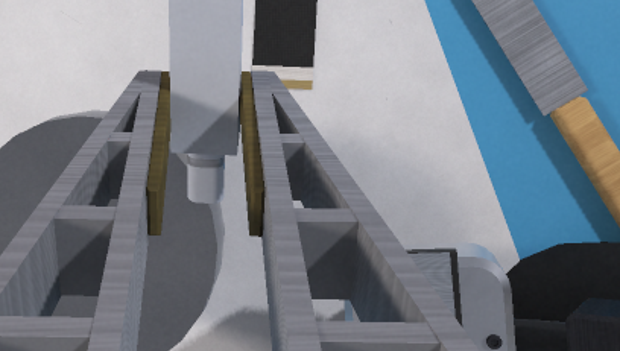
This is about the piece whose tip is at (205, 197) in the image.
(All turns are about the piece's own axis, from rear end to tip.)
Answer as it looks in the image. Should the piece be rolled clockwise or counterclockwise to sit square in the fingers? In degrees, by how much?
Counterclockwise, 4.8°
